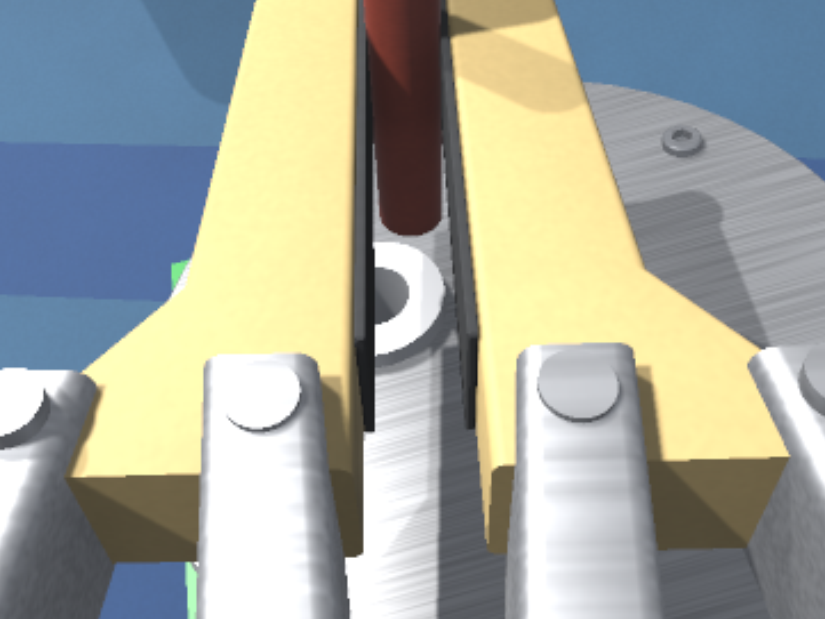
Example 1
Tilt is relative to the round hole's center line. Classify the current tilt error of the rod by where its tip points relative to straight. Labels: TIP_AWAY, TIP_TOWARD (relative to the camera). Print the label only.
TIP_AWAY
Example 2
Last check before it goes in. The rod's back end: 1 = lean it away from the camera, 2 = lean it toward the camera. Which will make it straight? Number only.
1
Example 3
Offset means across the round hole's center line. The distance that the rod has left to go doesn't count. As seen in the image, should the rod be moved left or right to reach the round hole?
Left
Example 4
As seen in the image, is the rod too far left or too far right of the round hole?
Too far right
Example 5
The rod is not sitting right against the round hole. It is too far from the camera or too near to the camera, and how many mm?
Too far from the camera, by 1.4 mm.
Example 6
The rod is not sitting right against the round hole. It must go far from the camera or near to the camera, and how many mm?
Near to the camera, by 1.4 mm.
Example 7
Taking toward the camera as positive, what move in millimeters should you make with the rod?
1.4 mm
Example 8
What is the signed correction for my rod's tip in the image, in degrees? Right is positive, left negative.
7°
